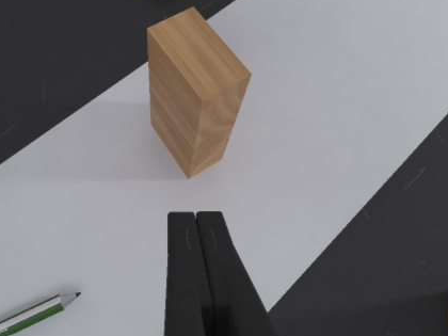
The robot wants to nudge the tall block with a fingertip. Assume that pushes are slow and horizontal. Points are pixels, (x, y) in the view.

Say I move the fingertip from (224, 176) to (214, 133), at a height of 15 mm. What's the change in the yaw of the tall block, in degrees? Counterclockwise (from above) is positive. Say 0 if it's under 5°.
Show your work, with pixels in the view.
In the view, it goes mostly up.
The center of mass is at (190, 104). Projected to the push's height, it's at (186, 133).
The push's line passes right of the center of mass.
Pushing up, right of the center of mass, turns it counterclockwise.
Answer: 30
